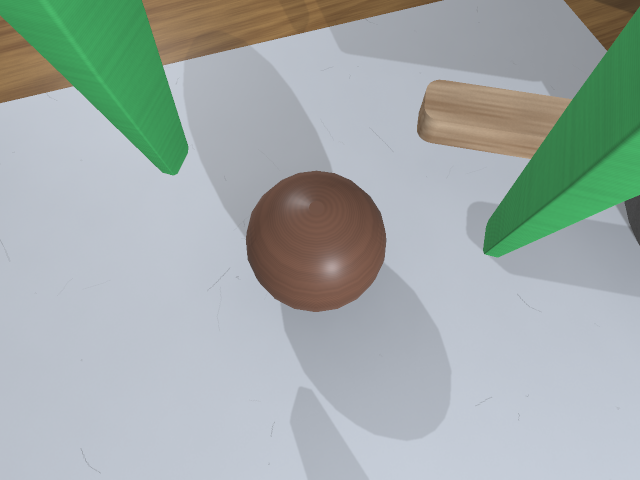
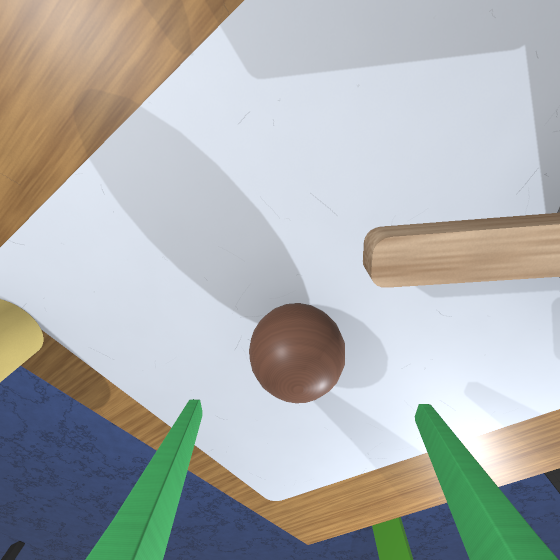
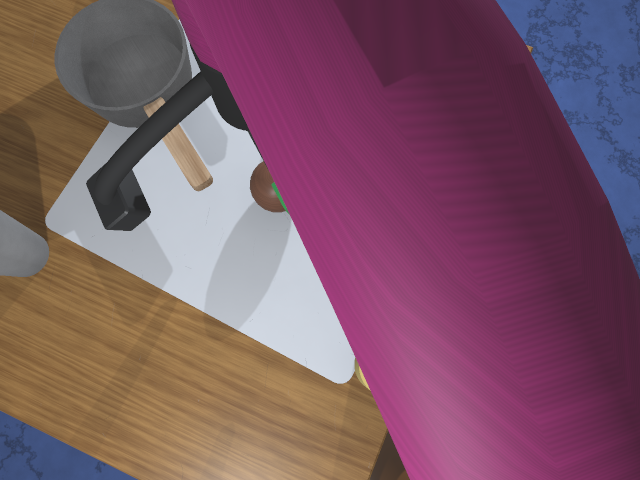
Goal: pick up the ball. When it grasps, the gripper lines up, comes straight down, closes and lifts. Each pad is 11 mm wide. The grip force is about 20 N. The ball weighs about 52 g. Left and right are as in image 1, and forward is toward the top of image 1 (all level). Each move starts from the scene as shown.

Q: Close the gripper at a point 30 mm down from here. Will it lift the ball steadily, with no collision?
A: Yes

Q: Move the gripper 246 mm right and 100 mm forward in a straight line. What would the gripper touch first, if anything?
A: Nothing

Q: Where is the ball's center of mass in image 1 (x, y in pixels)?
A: (316, 241)

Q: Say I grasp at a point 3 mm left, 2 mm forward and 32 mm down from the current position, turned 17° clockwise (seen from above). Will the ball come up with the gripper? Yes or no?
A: Yes

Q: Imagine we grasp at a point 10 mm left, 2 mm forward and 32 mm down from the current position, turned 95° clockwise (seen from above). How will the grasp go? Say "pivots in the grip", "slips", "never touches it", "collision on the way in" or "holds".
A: holds

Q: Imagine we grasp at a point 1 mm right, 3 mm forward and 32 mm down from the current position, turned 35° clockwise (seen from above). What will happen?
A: It's held firmly, and lifts cleanly.

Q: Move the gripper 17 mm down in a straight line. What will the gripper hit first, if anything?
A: Nothing

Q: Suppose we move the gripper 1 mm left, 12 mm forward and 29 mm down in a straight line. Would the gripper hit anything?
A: No

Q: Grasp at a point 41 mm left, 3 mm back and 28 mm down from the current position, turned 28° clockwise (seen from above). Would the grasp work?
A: No.

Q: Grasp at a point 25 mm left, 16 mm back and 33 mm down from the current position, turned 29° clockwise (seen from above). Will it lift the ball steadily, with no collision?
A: No

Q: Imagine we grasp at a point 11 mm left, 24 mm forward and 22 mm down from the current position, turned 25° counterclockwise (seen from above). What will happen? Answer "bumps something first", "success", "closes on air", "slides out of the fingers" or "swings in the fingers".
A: slides out of the fingers

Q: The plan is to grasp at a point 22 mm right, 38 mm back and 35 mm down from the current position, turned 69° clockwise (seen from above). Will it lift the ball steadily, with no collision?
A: No.

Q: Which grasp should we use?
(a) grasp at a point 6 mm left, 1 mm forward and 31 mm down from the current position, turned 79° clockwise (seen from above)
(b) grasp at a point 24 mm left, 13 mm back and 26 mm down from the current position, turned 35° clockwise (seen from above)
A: (a)

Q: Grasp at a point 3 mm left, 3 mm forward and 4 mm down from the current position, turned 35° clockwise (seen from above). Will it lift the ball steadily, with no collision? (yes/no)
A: no
